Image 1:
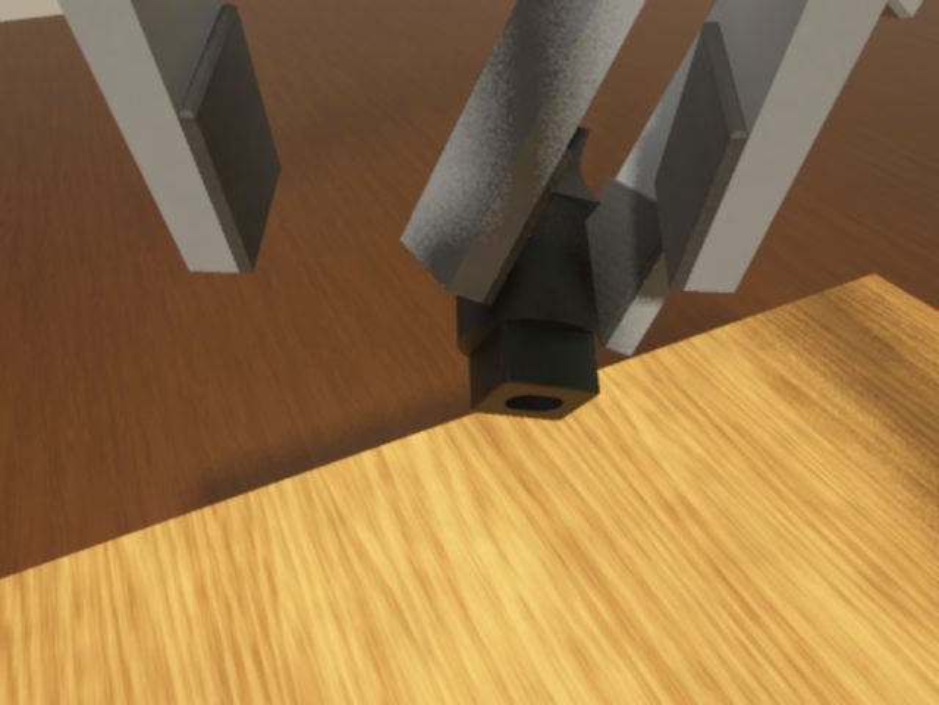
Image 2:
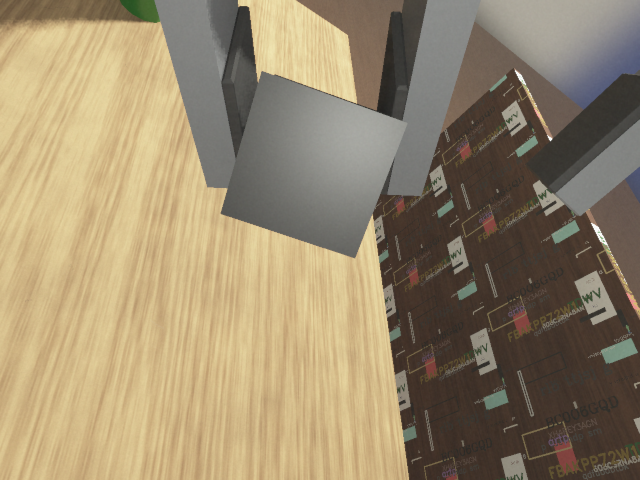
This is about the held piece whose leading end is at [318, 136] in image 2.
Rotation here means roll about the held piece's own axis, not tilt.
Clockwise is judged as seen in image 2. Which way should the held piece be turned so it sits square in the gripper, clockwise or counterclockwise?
Counterclockwise
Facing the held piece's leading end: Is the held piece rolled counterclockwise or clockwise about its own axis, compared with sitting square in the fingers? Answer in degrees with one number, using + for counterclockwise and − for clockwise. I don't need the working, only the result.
16.9
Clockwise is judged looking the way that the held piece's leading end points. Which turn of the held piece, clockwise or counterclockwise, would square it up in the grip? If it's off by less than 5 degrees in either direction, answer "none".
Counterclockwise
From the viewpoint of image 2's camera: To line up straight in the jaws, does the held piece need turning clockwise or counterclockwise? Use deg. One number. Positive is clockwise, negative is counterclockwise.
-16.9
